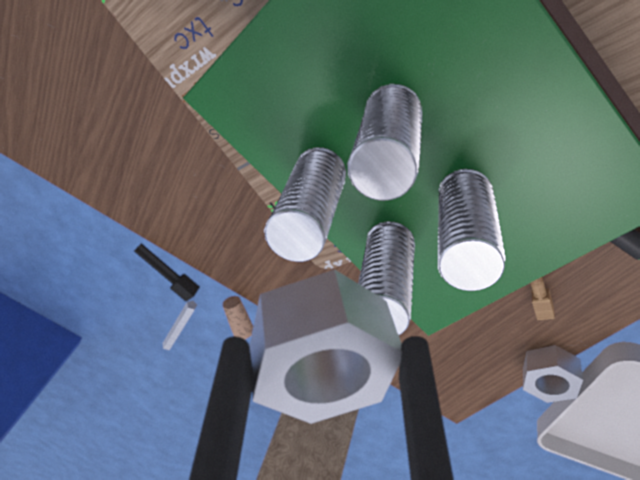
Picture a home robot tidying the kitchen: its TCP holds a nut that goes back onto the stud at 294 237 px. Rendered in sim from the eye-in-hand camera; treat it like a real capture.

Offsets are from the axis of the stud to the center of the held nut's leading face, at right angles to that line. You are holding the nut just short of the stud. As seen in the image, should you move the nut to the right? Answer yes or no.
No
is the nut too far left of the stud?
no
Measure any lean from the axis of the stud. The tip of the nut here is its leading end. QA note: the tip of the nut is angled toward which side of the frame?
Left
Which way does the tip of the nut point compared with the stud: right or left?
Left
